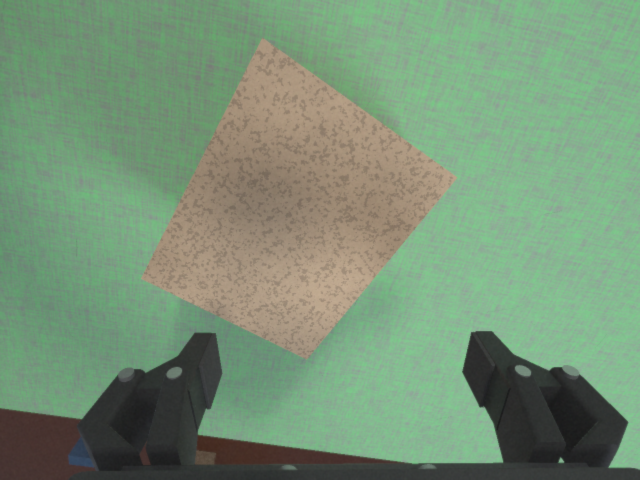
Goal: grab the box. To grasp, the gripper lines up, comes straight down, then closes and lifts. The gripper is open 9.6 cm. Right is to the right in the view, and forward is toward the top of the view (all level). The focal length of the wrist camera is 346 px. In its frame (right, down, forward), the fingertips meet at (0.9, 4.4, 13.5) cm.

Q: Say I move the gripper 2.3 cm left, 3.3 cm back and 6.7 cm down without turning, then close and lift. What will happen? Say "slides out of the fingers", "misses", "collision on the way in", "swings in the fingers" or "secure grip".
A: slides out of the fingers

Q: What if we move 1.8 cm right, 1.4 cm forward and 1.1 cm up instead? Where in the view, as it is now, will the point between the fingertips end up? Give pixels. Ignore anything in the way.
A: (397, 344)

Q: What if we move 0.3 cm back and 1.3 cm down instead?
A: (339, 337)

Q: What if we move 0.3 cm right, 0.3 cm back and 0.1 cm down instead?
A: (348, 356)

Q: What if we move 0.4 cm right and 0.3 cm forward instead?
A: (354, 347)
